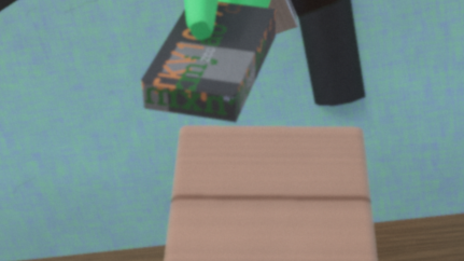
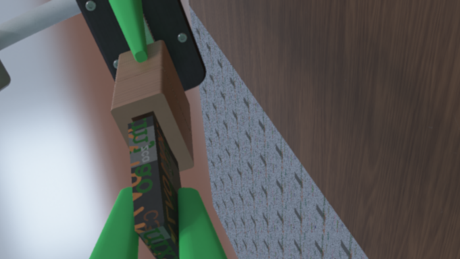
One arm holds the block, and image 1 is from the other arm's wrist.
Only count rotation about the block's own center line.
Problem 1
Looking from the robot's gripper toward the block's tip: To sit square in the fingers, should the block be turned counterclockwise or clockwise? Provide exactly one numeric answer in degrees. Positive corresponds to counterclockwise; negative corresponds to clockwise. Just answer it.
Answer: -21
